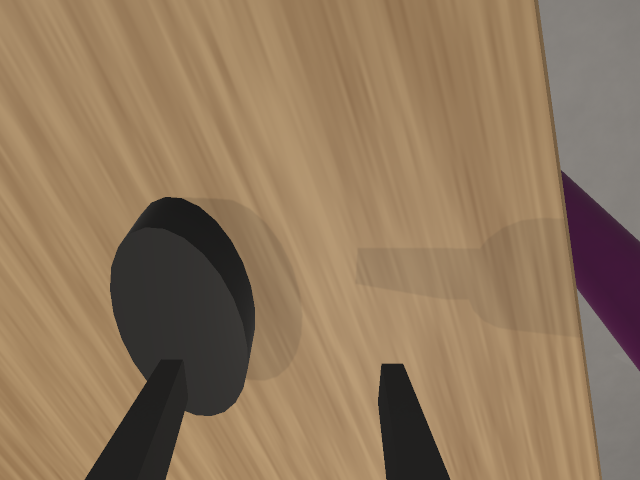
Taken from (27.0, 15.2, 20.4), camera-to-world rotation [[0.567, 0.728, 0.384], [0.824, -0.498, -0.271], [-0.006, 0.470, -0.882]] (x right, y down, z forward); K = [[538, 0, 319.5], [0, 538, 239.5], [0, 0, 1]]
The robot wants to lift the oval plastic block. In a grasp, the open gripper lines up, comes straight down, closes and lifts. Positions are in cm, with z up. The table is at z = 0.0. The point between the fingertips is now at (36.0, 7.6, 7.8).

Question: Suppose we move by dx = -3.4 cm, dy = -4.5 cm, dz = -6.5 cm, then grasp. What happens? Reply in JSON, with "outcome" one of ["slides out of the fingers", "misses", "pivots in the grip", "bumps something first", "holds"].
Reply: {"outcome": "bumps something first"}

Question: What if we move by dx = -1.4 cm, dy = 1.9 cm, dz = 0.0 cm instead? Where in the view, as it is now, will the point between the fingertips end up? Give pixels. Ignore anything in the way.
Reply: (305, 321)

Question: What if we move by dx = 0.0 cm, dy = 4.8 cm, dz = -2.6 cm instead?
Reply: (405, 262)

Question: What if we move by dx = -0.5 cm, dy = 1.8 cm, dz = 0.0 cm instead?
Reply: (321, 342)

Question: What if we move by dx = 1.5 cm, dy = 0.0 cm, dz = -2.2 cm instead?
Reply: (311, 362)
